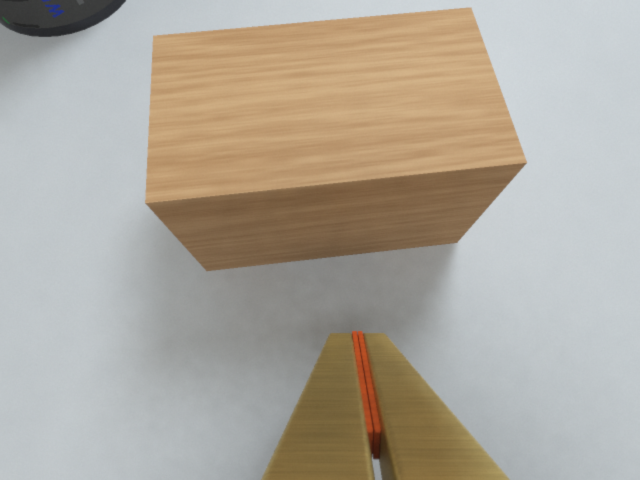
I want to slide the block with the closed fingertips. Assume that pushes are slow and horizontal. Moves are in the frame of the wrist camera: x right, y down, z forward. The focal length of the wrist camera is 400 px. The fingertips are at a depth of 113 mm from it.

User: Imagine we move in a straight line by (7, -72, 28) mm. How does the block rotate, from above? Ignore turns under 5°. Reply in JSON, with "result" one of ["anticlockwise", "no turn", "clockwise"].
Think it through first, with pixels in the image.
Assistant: The push goes from (356, 341) to (370, 118).
In the image, it goes mostly up.
The center of mass is at (325, 152).
The push's line passes right of the center of mass.
Pushing up, right of the center of mass, turns it counterclockwise.
Answer: {"result": "anticlockwise"}

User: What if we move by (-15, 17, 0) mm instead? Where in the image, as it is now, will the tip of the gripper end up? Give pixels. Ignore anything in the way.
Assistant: (305, 400)

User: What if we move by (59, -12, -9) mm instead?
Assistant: (586, 302)
